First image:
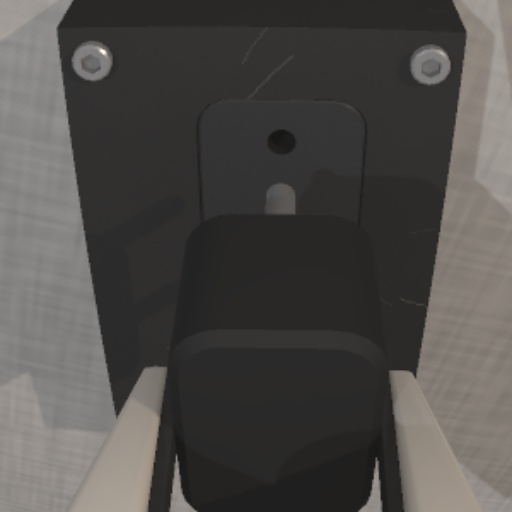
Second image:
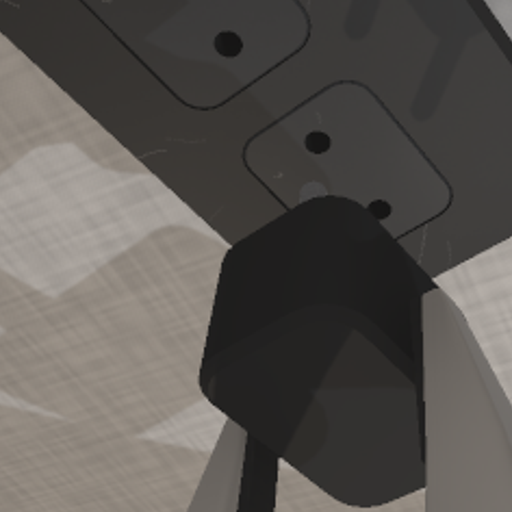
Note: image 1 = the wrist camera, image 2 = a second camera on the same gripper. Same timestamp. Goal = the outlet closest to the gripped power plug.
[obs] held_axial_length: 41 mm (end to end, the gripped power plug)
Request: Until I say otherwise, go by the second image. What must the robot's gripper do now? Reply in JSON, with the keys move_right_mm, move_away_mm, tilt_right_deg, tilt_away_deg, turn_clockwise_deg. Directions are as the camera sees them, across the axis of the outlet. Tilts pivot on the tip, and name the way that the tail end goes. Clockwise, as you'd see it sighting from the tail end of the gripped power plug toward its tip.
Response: {"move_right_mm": 0.0, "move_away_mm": 0.1, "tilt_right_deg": 0, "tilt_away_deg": 0, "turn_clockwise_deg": 0}
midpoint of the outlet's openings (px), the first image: (280,189)
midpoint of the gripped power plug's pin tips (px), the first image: (280,243)
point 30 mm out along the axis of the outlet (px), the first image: (279,306)
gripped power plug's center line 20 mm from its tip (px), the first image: (278,330)
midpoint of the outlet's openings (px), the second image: (349,177)
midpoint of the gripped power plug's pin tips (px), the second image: (348,226)
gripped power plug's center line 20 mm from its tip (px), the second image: (347,309)
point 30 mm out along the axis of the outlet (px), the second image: (348,287)
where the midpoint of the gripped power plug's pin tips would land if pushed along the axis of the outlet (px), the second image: (349,177)
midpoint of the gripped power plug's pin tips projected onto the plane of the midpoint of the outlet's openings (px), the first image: (280,189)
